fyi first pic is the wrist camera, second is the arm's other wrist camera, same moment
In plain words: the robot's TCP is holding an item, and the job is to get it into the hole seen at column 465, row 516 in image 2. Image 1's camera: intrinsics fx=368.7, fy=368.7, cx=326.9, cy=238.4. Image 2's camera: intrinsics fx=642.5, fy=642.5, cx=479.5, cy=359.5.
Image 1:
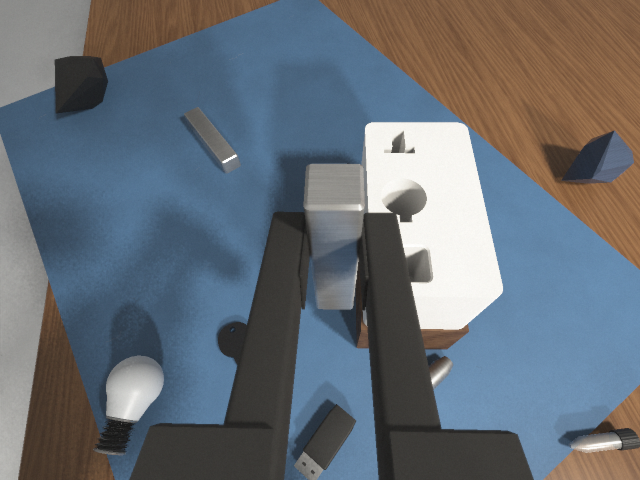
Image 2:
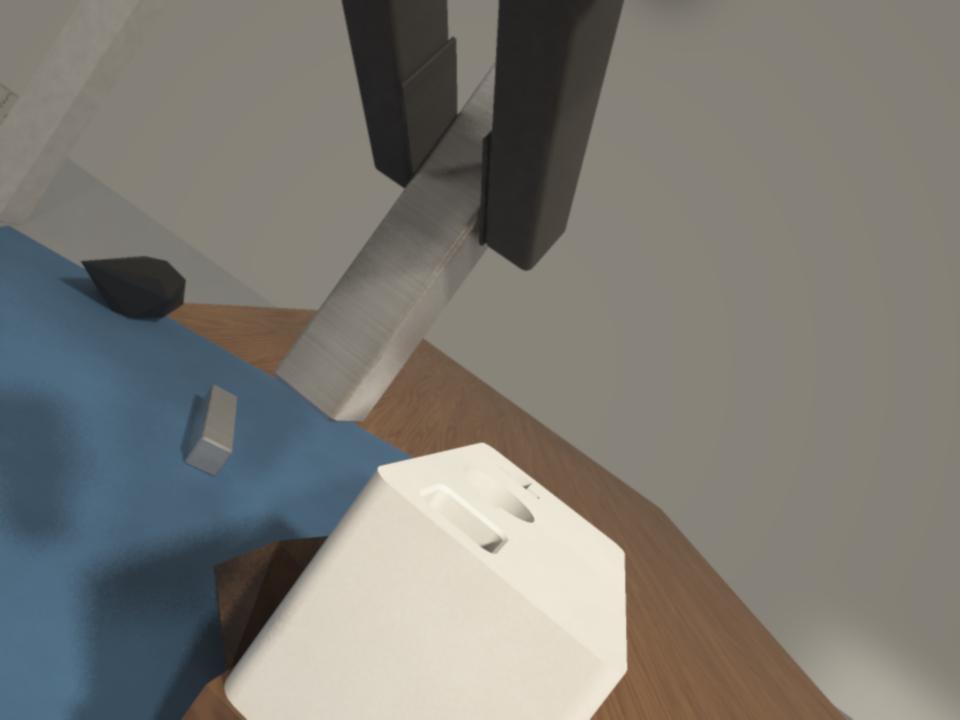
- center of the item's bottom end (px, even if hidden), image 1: [334, 293]
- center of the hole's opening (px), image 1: [410, 263]
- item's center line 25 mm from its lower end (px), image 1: [334, 265]
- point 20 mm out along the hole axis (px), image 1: [419, 241]
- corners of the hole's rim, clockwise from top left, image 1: [389, 245], [427, 246], [431, 281], [392, 281]
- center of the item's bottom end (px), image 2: [317, 401]
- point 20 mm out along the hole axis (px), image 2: [525, 435]
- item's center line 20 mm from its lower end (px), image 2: [380, 313]
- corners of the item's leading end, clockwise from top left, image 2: [275, 378], [308, 383], [356, 422], [328, 421]
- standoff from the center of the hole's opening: 4 mm
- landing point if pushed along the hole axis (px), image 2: [306, 416]
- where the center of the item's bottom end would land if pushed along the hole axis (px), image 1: [334, 295]

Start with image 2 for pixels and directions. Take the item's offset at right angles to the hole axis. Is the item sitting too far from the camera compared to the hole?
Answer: No

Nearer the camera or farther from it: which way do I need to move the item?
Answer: Farther from it.

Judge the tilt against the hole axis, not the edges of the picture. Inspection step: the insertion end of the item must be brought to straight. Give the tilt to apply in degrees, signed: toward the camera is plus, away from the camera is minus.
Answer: -2°

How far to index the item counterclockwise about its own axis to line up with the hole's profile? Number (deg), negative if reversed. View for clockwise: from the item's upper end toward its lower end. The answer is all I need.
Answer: 0
